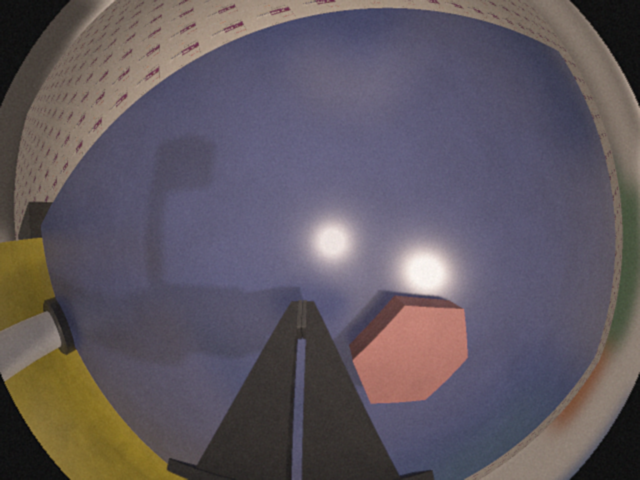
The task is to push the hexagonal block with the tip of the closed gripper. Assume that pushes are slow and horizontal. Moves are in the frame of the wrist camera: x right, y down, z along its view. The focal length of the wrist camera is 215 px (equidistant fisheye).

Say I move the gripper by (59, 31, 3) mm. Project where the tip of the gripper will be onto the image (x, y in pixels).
(397, 346)

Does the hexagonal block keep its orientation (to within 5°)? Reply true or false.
true

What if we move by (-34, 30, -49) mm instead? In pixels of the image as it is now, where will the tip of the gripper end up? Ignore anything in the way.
(220, 396)

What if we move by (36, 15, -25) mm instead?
(374, 348)

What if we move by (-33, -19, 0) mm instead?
(245, 272)

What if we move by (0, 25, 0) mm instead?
(304, 345)

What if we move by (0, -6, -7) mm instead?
(302, 300)
